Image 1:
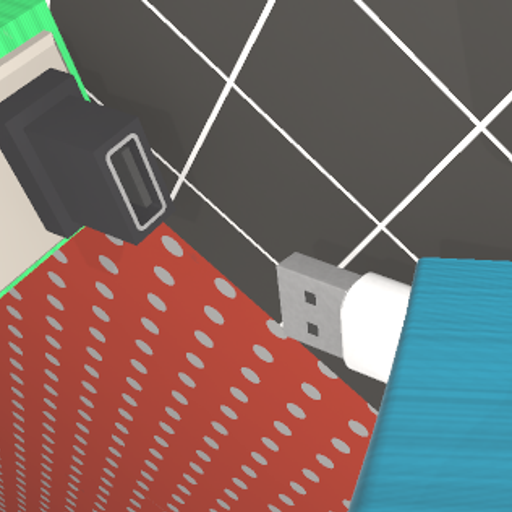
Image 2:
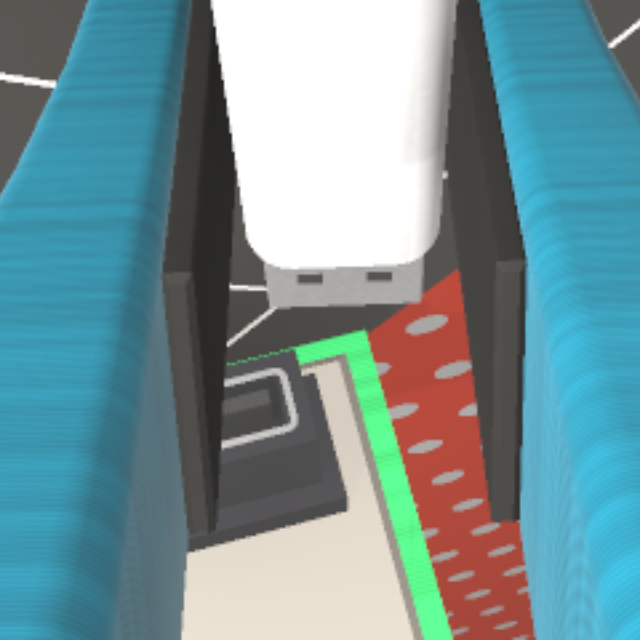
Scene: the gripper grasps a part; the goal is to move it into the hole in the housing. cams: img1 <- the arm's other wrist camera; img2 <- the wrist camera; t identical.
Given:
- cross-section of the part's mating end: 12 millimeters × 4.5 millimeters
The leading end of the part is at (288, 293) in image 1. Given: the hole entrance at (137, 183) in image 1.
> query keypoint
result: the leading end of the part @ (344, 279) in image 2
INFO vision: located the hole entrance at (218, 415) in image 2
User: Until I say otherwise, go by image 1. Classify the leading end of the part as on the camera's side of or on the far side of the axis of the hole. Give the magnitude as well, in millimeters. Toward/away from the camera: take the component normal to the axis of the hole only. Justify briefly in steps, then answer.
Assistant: Image 1: tip at (288, 293), hole at (137, 183)
Image 2: tip at (344, 279), hole at (218, 415)
Let g be the gap along the axis, d the offset away from image 1's camera, and s the offset downward in image 1
s ≈ 7.3 mm
In image 1 it looks 23.2 mm out along the axis: 0.73 g + 0.69 d - 0.03 s = 23.2
In image 2 it looks 12.1 mm across the axis (right is positive): 0.79 d + 0.61 s = 12.1
Solving: g = 22.9 mm, d = 9.7 mm
Answer: far side, 9.7 mm

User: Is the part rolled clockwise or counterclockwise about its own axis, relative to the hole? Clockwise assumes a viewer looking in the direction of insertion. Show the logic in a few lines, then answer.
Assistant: Across its tip, its midline runs from (285, 257) to (292, 327)
Matched to the hole, that would run from (279, 262) to (297, 322)
So it's rolled about 13° clockwise
Answer: clockwise

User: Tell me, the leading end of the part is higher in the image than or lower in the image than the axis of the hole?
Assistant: lower
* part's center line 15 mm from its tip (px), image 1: (376, 327)
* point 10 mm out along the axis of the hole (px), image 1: (191, 202)
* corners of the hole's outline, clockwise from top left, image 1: (108, 156), (133, 136), (163, 207), (141, 227)
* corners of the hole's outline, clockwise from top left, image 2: (146, 407), (279, 373), (291, 423), (156, 458)
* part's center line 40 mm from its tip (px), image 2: (335, 14)
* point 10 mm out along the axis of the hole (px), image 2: (209, 376)
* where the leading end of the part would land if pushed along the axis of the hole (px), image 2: (348, 380)
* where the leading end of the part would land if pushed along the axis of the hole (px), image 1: (166, 247)
